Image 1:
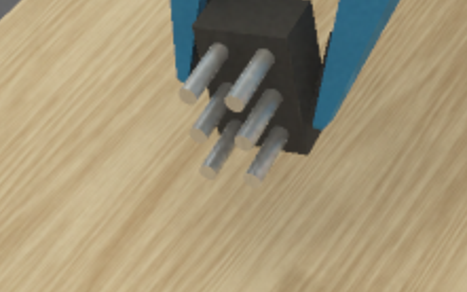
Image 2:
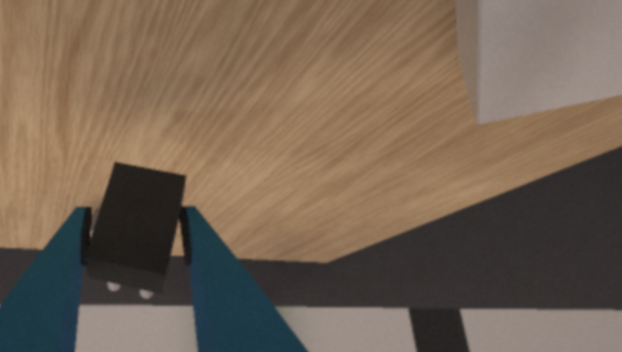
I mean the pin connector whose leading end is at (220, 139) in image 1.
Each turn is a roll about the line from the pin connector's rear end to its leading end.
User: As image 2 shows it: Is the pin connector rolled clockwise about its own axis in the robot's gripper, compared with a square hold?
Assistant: Yes
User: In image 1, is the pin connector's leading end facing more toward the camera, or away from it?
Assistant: Toward
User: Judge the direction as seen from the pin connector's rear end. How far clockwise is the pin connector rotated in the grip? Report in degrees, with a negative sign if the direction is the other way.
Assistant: +14
